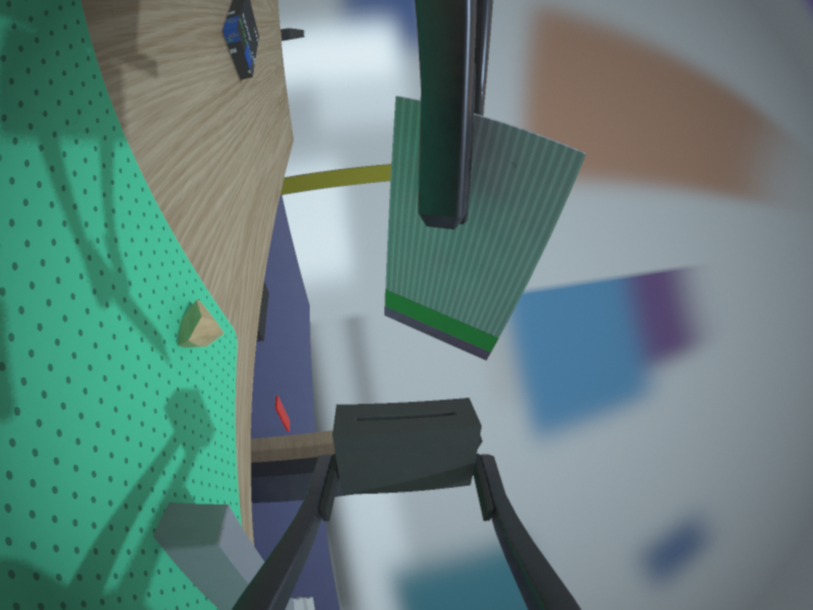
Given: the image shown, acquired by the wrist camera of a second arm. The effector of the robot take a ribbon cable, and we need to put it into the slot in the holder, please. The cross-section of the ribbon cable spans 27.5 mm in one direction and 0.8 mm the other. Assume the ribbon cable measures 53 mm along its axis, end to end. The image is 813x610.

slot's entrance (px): [406, 416]
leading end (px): [435, 336]
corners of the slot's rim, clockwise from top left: [356, 416], [454, 411], [455, 414], [355, 420]
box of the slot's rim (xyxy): [355, 411, 455, 420]
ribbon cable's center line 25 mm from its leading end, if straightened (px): [438, 232]
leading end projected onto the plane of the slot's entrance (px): [430, 419]
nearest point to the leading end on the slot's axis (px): [406, 333]
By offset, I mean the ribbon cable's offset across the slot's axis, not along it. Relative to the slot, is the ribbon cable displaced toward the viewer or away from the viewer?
Toward the viewer
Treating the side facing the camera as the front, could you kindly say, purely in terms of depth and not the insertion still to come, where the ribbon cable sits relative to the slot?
In front of it
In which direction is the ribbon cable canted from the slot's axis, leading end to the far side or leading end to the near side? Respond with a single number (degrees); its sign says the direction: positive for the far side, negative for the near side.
31.9
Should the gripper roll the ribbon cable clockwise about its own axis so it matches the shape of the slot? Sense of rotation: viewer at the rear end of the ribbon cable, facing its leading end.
no
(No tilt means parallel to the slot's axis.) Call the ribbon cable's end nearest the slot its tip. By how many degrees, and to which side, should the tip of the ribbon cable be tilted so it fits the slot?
5.5° to the right
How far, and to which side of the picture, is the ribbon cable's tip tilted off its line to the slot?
5.5° to the left
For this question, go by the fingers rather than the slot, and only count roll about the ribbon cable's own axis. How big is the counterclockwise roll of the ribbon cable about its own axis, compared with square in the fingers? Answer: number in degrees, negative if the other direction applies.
-4.0
